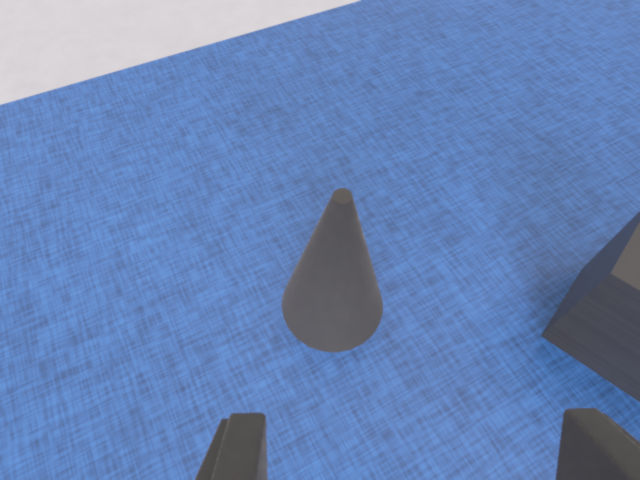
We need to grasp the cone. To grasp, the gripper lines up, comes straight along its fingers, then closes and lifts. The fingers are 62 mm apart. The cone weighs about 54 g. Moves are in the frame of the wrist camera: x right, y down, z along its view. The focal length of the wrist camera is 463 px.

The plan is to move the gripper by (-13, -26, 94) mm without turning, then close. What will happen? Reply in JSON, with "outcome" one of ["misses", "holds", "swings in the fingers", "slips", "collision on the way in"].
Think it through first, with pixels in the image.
Open fingertips: (261, 291) and (410, 289)
Their height above the table: 32 mm
Way in: clear.
The fingers overlap it by 15 mm from their tips.
Width at the pads: 28 mm
Once gripped, the pads press on it about 20° from head-on.
Weight: about 54 g
Center of mass: (334, 279)
The pads can hold that.
Answer: {"outcome": "holds"}

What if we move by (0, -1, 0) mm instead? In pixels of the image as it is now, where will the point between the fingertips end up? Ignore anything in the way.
(413, 455)
